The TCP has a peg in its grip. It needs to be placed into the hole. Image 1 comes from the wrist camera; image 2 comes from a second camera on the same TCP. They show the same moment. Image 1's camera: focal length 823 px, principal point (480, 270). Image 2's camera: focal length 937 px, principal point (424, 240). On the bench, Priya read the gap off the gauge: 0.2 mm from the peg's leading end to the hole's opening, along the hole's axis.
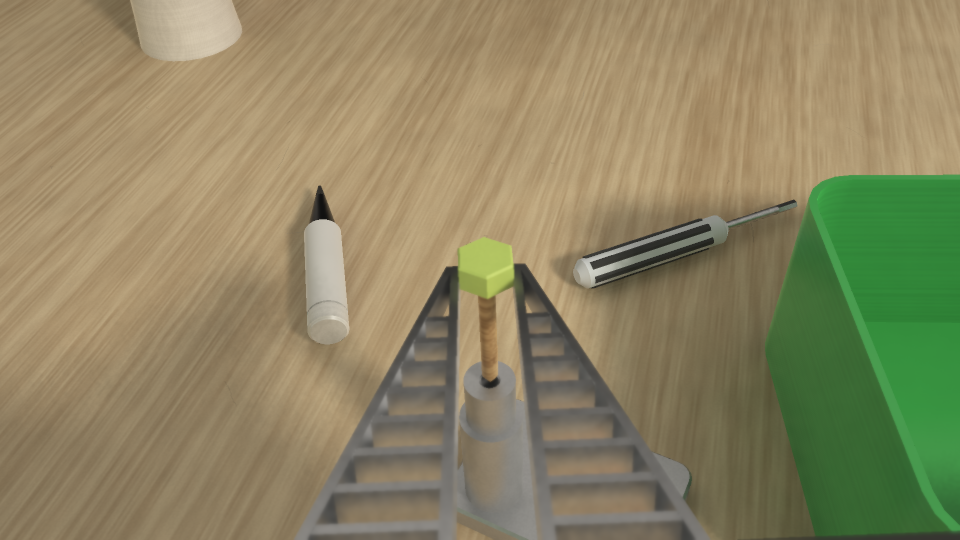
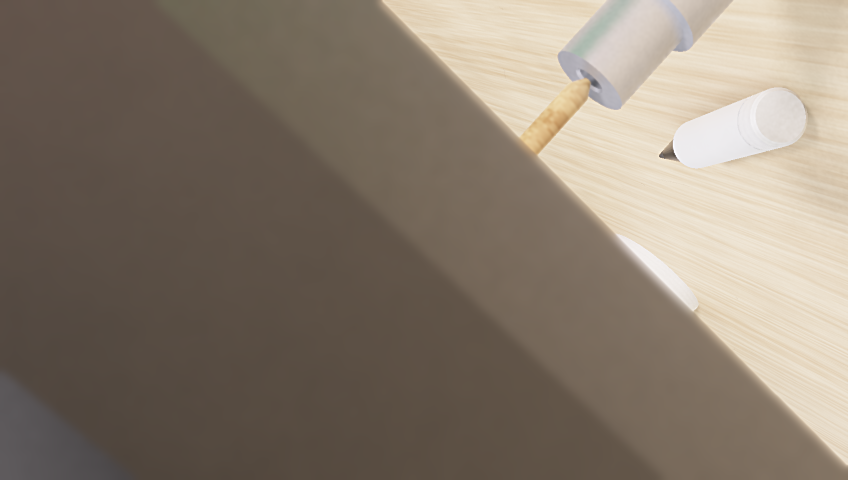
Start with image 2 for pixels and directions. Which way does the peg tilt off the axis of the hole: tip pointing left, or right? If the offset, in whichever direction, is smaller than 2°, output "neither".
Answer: neither
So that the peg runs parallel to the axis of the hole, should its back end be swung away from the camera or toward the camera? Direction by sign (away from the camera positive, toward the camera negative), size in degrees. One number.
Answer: 0
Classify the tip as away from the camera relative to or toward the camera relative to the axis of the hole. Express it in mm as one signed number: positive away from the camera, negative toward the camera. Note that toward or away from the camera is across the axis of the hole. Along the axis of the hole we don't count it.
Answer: +0.1
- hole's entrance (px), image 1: (489, 380)
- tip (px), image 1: (490, 379)
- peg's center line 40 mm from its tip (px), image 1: (485, 272)
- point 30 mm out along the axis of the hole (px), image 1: (486, 302)
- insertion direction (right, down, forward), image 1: [0.03, 0.73, 0.68]
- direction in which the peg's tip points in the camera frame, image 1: [0.03, 0.73, 0.69]
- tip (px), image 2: (587, 80)
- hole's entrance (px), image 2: (589, 80)
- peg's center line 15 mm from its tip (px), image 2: (529, 144)
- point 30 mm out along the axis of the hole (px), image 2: (472, 209)
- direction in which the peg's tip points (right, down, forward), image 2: [0.67, -0.74, 0.08]
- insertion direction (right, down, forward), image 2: [0.67, -0.74, 0.07]
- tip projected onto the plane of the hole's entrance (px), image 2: (588, 80)
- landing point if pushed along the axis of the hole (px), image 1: (490, 379)
